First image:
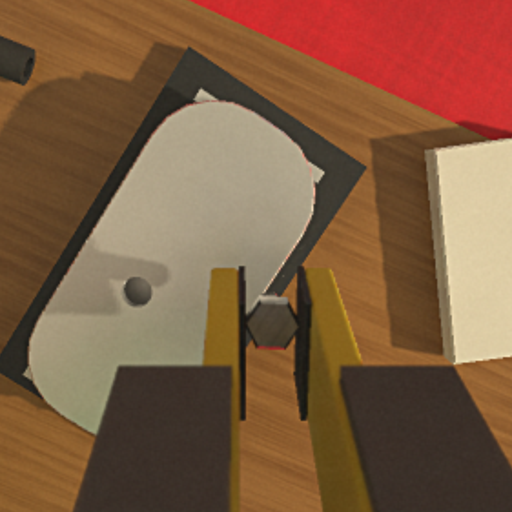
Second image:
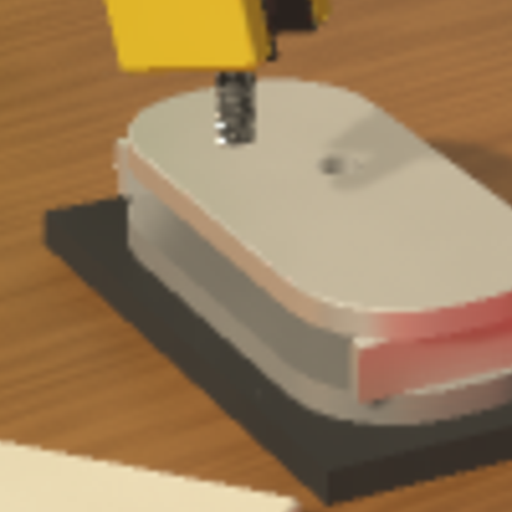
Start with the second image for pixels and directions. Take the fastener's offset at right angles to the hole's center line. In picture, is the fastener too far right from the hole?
No

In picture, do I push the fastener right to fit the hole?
Yes

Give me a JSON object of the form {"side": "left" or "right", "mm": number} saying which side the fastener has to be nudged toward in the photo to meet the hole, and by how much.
{"side": "right", "mm": 16}

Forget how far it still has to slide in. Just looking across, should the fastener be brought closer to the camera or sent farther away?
farther away
